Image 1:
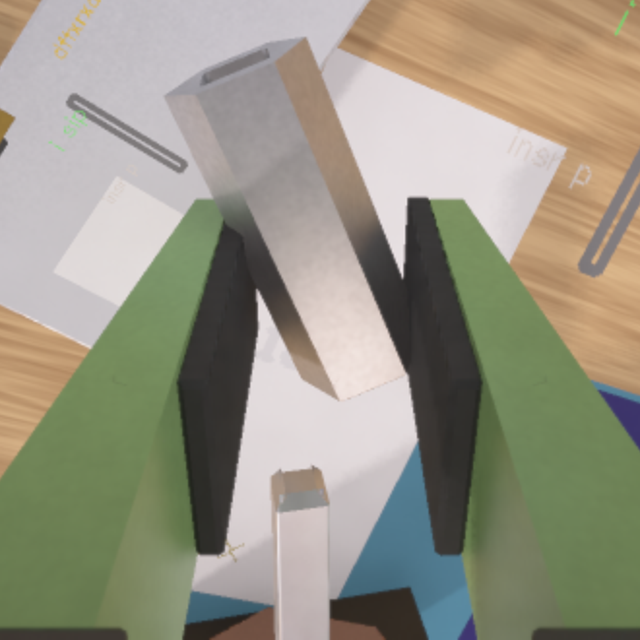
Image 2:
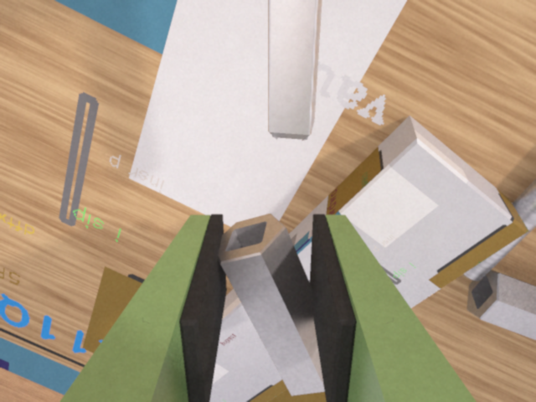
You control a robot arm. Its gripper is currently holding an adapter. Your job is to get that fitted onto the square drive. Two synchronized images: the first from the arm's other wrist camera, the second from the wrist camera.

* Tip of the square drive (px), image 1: (299, 480)
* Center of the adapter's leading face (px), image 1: (363, 356)
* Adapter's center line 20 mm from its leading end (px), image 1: (293, 198)
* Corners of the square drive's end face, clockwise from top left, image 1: (274, 468), (316, 463), (324, 493), (280, 499)
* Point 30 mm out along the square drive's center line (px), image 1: (295, 246)
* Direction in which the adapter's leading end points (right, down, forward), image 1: [0.36, 0.87, 0.34]
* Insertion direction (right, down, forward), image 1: [0.00, 0.96, 0.29]
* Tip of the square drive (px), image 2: (291, 134)
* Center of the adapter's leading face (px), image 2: (246, 236)
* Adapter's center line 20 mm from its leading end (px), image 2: (286, 318)
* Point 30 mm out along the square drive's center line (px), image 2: (286, 281)
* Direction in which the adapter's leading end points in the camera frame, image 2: [-0.36, -0.83, -0.42]
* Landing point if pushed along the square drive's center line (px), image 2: (243, 138)
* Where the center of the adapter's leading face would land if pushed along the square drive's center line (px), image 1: (361, 492)
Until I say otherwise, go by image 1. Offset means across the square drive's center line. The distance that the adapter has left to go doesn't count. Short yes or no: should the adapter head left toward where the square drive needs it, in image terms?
Yes
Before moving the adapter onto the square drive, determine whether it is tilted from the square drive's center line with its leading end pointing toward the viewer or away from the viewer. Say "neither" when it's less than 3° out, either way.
Away
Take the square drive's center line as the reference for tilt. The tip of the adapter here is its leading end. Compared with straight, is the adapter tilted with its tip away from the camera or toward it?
It's tilted with its tip away from the camera.
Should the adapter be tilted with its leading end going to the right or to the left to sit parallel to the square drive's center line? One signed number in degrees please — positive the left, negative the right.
21
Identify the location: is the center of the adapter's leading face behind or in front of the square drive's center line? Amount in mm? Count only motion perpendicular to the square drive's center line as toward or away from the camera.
1.9 mm in front
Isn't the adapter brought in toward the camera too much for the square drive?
Yes
